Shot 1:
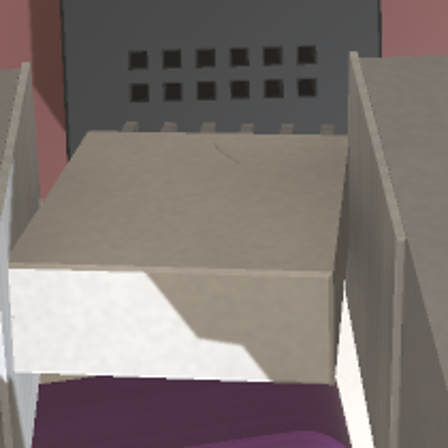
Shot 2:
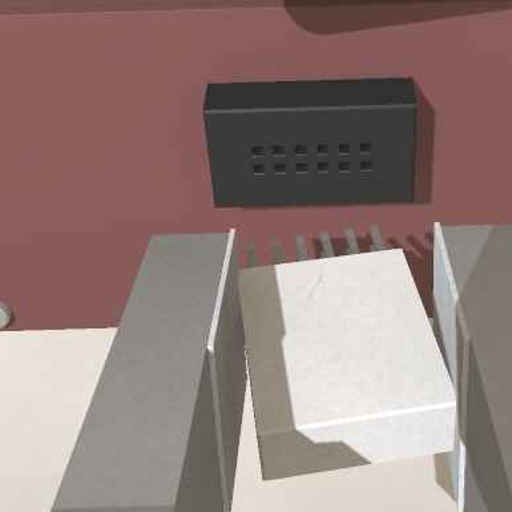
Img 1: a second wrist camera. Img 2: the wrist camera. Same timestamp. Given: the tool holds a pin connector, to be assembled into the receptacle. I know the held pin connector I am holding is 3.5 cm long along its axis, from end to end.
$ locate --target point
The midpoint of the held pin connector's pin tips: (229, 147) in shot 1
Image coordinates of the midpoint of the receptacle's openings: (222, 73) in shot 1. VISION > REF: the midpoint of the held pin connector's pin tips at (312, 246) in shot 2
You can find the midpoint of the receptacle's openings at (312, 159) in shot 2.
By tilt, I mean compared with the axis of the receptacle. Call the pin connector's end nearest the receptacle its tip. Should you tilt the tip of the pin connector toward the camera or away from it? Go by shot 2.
toward
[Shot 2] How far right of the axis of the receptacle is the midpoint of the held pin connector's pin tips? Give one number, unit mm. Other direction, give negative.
0.0
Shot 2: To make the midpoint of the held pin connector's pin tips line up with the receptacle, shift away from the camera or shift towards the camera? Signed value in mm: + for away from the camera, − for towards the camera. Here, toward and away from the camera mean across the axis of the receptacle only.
0.9
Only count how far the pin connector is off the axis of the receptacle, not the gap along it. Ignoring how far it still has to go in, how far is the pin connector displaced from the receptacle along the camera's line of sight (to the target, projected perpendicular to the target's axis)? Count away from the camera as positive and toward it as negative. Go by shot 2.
-0.9 mm
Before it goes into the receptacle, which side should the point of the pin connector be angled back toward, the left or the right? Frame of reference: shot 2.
It should be angled back toward the right.
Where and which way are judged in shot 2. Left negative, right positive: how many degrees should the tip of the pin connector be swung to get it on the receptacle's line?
9°
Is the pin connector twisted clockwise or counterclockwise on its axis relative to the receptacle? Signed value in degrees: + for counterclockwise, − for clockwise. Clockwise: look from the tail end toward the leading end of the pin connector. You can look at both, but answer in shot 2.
0
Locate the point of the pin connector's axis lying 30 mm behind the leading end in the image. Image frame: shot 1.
(179, 291)
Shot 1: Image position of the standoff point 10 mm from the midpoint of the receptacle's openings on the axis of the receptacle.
(225, 99)
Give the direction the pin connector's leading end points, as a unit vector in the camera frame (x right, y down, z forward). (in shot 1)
[0.14, -0.22, 0.97]
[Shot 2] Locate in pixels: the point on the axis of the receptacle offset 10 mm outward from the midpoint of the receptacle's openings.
(312, 197)
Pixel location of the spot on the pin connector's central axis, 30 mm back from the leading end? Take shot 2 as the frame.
(351, 407)
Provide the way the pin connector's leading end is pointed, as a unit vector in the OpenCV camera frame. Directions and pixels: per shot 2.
[-0.17, -0.54, 0.82]
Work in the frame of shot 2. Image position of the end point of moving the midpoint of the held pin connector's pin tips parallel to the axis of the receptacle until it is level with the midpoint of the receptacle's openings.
(312, 154)
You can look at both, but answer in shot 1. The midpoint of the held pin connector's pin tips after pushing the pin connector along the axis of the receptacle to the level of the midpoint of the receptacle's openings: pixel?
(222, 82)
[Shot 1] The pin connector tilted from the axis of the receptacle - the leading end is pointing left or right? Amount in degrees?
right, 9°
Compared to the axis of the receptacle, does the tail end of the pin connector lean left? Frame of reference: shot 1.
yes
